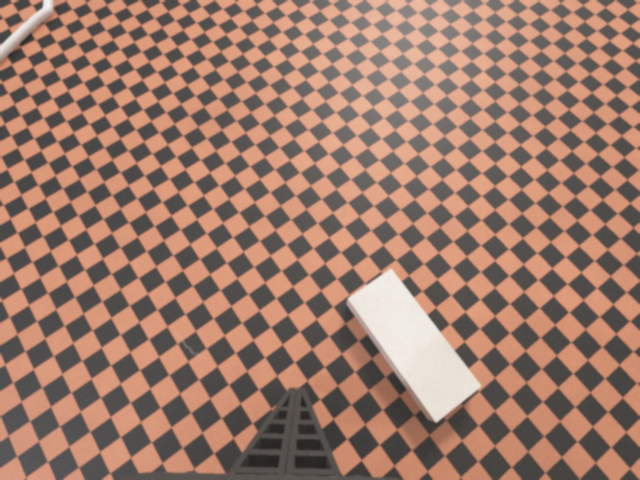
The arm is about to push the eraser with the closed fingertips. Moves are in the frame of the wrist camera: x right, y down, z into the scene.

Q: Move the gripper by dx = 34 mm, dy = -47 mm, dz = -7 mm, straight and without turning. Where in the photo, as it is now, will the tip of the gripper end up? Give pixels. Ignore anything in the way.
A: (392, 265)

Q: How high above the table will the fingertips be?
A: 29 mm

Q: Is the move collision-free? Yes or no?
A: Yes

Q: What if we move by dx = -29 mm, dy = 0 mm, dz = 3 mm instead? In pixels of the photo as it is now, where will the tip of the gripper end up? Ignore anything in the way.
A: (219, 389)

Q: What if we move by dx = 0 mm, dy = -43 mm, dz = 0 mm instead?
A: (297, 276)

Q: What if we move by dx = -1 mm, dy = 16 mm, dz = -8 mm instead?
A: (292, 447)

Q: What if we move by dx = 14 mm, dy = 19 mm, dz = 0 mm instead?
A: (336, 445)

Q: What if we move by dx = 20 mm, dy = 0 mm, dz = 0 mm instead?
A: (352, 392)
